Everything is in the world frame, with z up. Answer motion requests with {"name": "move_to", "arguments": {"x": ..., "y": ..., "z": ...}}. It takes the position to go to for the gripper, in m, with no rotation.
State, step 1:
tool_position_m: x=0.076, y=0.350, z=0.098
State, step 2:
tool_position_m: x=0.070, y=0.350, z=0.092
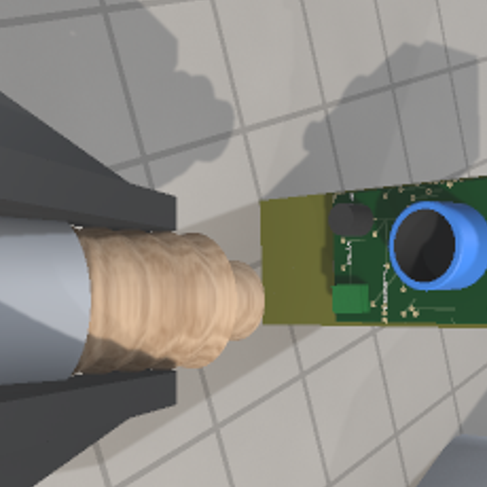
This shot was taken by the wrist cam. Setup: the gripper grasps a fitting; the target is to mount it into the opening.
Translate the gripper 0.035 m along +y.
{"name": "move_to", "arguments": {"x": 0.070, "y": 0.385, "z": 0.092}}
